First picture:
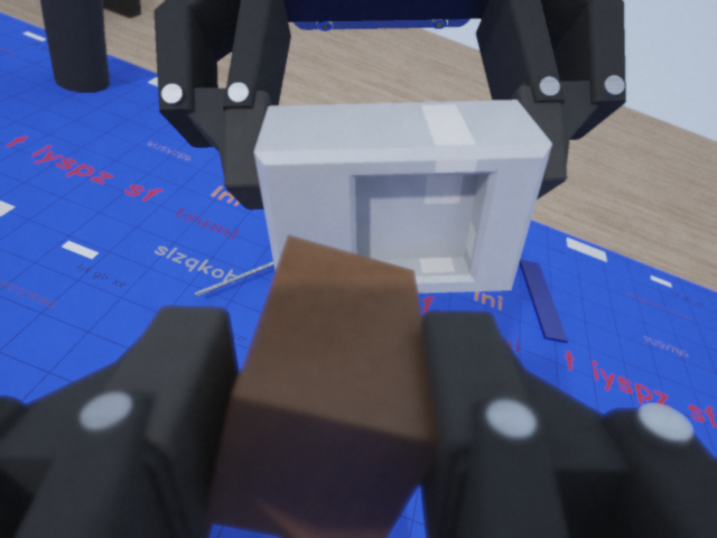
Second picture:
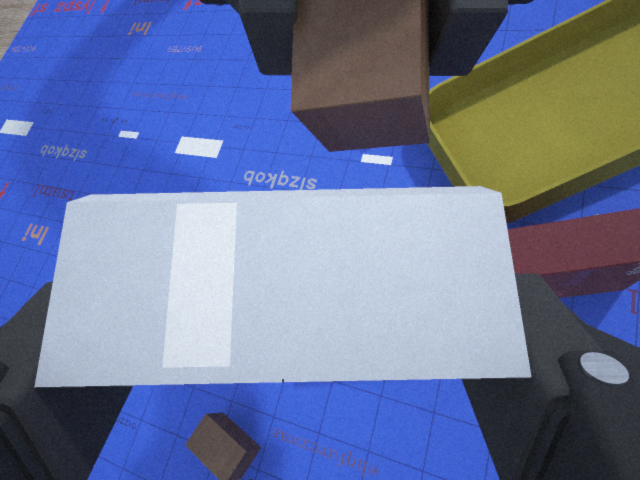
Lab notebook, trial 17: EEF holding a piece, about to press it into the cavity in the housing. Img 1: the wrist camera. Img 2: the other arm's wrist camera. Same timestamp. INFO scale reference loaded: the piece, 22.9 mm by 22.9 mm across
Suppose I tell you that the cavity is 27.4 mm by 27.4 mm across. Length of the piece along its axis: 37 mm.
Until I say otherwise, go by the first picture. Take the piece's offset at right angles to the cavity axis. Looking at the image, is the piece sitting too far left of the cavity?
Yes
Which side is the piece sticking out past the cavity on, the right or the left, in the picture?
left
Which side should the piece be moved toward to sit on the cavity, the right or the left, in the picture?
right
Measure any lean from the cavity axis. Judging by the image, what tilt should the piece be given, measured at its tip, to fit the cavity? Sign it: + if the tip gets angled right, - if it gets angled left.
-2°
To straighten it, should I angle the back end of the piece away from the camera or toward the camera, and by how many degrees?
Away from the camera, 11 degrees
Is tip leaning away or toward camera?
away
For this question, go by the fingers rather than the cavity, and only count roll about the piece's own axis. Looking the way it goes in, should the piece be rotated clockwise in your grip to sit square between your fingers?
No
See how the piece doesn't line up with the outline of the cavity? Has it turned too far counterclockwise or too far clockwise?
clockwise
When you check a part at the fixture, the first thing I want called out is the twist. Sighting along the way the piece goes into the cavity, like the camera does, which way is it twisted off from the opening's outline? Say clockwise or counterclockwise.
clockwise
